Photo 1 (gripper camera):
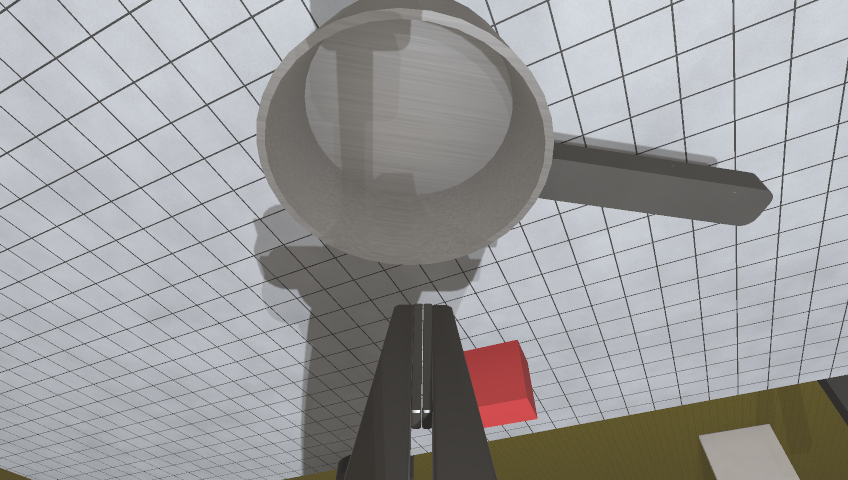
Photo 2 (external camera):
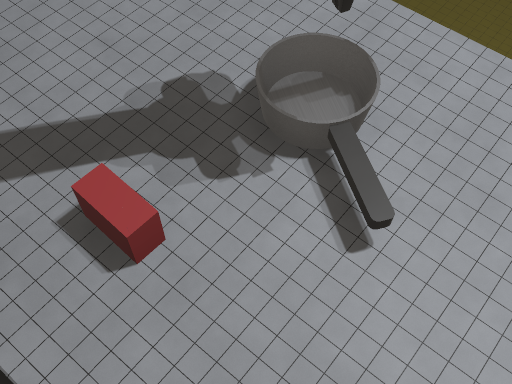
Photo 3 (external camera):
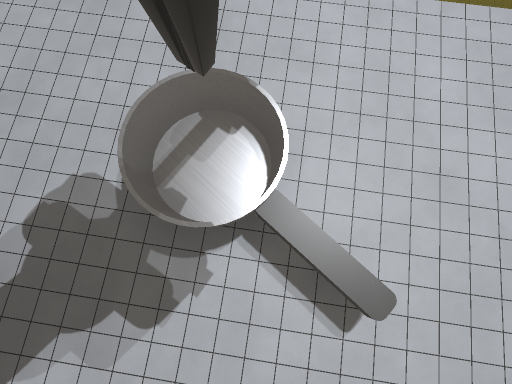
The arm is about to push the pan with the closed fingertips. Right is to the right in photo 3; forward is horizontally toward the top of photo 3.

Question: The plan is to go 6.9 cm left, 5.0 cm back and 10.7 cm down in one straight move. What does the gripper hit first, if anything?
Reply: The pan
